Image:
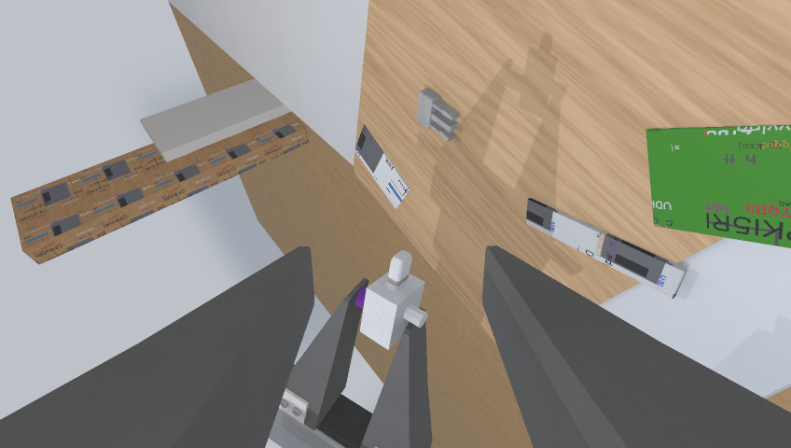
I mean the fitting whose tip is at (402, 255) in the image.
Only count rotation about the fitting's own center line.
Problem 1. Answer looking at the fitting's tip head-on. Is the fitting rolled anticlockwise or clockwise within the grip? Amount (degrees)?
clockwise, 9°
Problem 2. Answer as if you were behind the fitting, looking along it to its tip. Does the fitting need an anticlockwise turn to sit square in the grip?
no
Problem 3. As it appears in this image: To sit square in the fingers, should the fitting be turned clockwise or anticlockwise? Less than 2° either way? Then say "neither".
anticlockwise
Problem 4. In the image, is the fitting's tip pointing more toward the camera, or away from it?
toward
